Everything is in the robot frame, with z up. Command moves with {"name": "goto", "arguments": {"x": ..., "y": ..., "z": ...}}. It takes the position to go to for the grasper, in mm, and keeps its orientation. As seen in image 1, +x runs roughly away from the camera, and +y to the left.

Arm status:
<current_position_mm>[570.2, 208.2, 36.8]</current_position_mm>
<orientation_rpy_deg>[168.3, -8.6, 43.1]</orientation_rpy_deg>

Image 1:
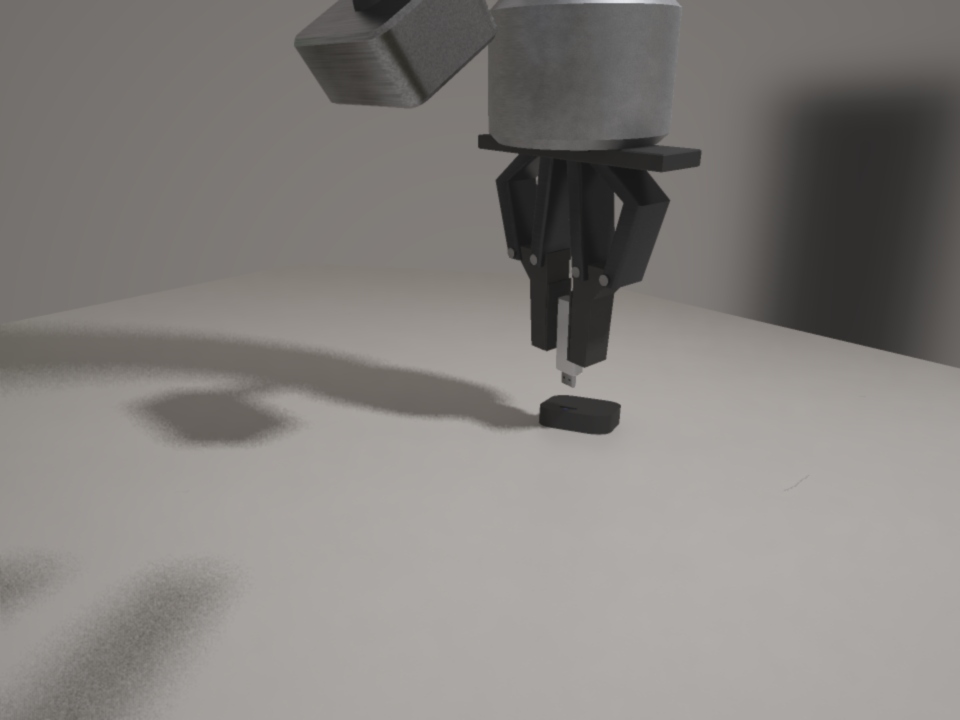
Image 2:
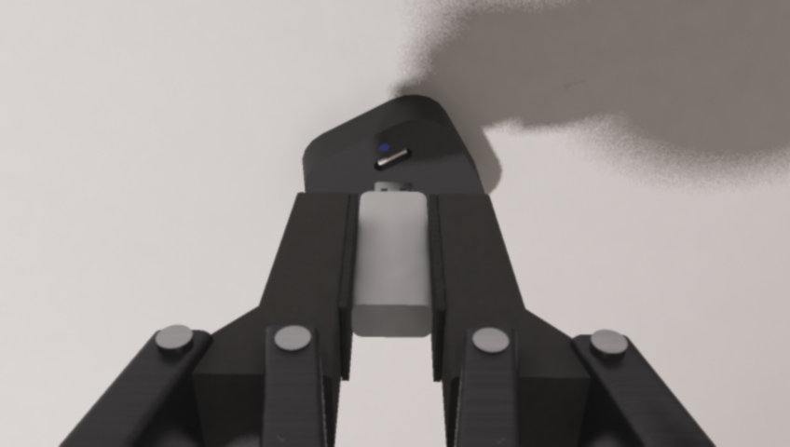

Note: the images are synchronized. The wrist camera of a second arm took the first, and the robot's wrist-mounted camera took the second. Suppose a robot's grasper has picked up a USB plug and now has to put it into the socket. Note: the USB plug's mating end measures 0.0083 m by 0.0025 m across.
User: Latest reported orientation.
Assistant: [168.3, -8.6, 43.1]
